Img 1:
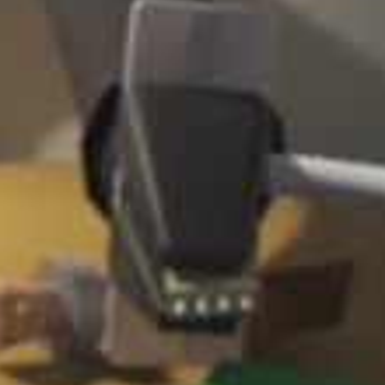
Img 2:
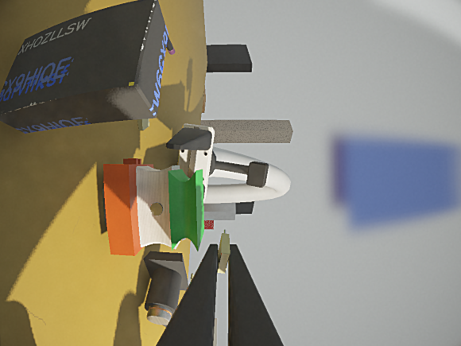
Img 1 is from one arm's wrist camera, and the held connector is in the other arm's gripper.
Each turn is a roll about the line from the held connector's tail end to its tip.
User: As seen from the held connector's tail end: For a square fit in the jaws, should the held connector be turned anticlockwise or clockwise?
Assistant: Anticlockwise
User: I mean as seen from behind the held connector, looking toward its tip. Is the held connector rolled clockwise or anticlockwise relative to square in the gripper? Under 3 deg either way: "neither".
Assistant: Clockwise
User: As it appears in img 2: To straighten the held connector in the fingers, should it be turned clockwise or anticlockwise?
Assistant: Anticlockwise
